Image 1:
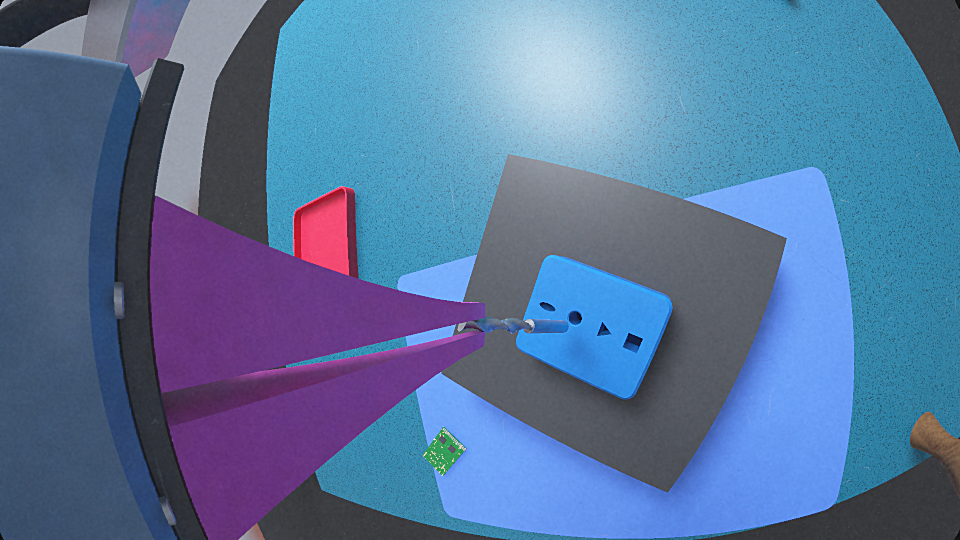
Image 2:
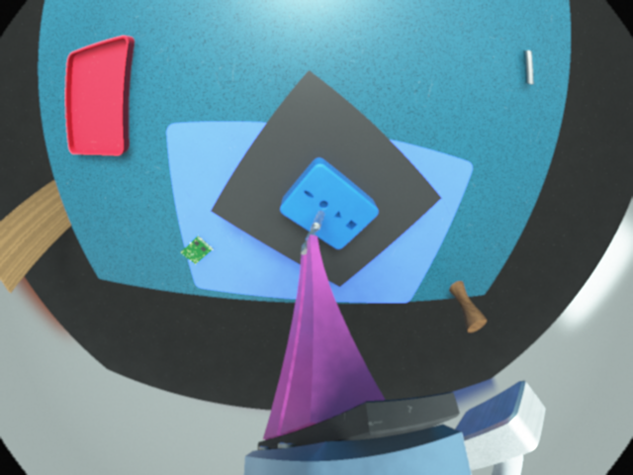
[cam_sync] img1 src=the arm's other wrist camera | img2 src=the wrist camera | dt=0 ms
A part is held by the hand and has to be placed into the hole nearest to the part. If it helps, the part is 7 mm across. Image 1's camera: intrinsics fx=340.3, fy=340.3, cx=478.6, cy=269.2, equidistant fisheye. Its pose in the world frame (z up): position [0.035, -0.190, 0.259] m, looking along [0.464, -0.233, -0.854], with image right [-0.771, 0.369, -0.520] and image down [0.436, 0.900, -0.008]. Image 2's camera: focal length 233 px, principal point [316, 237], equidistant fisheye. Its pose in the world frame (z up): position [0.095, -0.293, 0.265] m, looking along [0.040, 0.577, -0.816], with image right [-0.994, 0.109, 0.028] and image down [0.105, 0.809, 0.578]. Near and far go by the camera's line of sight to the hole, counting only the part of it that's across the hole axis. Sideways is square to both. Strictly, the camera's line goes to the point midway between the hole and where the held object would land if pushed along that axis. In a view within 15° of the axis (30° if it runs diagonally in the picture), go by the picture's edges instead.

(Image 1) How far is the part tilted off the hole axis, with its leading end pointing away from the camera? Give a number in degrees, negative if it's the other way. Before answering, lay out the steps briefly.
Leading end at [563, 326]
50 mm back along its center line: [506, 325]
If it were straight, that would be at [528, 343]
The difference has a component of 14.5 px away from the camera
At about 2.08 px/mm, that's 14.5 / 2.08 = 7.0 mm
Its back end leans asin(7.0 / 50) = 8° that way, so its leading end points towards the camera
So: -8
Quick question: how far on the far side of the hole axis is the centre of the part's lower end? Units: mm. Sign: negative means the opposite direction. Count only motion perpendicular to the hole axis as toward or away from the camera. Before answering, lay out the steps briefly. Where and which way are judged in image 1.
Image 1: leading end at [563, 326], hole at [574, 318]
Image 2: leading end at [321, 213], hole at [323, 204]
Let g be the gap along the axis, d the offset away from image 1's camera, and s the offset downward in image 1
s ≈ 1.3 mm
In image 1 it looks 7.4 mm out along the axis: 0.29 g + 0.96 d - 0.01 s = 7.4
In image 2 it looks 7.9 mm out along the axis: 0.46 g + 0.02 d + 0.89 s = 7.9
Solving: g = 14.5 mm, d = 3.3 mm
So: 3.3
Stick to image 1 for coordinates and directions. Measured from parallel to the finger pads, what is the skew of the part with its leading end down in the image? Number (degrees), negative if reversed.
7
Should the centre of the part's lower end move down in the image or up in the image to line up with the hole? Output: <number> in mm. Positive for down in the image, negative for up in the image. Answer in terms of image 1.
-1.3
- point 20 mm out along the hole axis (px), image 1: [565, 323]
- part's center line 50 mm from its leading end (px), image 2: [312, 234]
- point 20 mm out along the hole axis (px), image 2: [325, 215]
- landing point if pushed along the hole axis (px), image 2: [320, 206]
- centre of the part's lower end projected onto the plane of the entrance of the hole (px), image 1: [570, 323]
